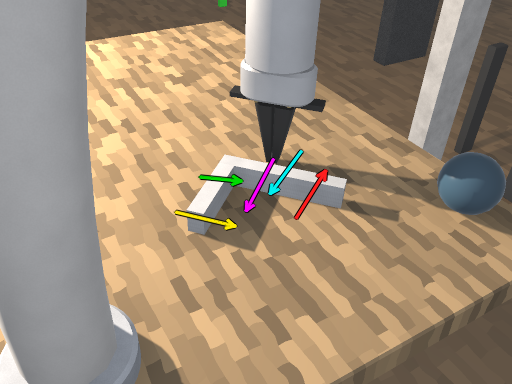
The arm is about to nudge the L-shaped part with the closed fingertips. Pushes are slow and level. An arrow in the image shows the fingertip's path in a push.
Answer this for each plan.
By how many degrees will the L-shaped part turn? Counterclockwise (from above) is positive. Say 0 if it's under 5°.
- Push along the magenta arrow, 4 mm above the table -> 0
